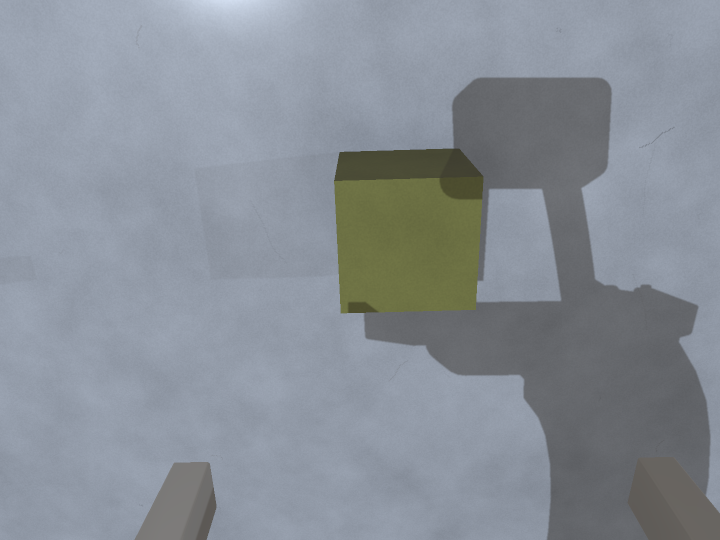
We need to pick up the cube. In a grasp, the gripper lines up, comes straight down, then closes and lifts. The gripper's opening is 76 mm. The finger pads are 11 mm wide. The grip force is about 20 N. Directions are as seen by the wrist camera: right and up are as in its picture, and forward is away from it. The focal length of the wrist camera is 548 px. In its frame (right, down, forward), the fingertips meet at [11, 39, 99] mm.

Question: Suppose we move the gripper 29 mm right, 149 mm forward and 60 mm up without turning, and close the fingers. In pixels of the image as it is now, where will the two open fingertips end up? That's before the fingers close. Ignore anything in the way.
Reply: [365, 224] and [533, 221]

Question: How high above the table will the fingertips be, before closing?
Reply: 4 mm

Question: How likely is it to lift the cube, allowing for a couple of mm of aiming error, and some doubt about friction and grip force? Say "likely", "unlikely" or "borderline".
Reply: unlikely

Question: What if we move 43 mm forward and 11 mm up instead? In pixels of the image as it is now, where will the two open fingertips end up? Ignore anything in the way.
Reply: [257, 378] and [549, 374]

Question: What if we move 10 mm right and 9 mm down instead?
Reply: [267, 537] and [686, 533]

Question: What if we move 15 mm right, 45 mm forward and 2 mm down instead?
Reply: [316, 427] and [604, 423]

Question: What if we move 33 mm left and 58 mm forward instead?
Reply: [153, 406] and [416, 403]

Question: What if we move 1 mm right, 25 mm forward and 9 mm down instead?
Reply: [245, 480] and [580, 476]

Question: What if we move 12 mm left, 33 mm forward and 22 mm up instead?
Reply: [198, 339] and [512, 335]
